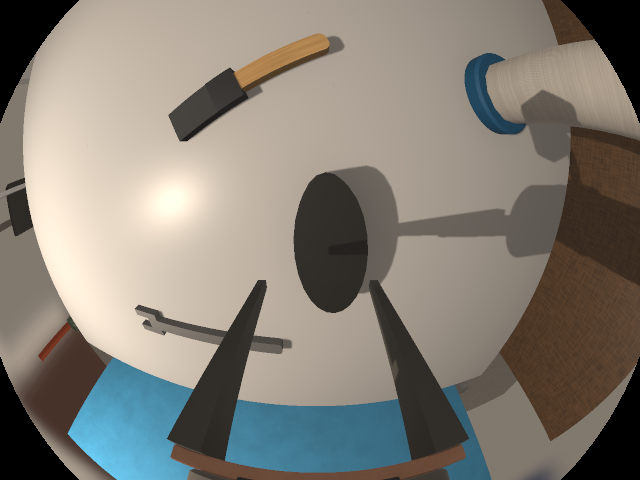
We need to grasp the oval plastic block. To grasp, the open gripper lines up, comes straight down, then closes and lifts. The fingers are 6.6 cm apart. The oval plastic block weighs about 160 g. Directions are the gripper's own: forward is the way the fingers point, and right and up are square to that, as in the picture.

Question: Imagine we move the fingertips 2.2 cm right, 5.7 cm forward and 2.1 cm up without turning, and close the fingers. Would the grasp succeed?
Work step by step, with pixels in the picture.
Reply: Open fingertips: (304, 223) and (381, 224)
Their height above the table: 1.3 cm
Way in: a finger hits the oval plastic block at (302, 233).
Answer: No.

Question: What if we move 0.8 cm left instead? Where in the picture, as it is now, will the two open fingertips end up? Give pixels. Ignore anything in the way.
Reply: (254, 283) and (357, 284)

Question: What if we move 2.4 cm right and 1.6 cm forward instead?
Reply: (304, 271) and (396, 270)

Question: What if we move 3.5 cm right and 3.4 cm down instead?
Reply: (321, 322) and (407, 317)

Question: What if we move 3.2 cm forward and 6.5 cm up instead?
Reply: (269, 174) and (367, 174)

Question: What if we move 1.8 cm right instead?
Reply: (294, 283) and (395, 282)

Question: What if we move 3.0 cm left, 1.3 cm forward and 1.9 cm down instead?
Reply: (236, 292) and (322, 295)

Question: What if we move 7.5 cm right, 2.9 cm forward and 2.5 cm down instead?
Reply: (368, 288) and (437, 284)

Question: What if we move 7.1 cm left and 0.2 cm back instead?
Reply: (175, 278) and (258, 284)
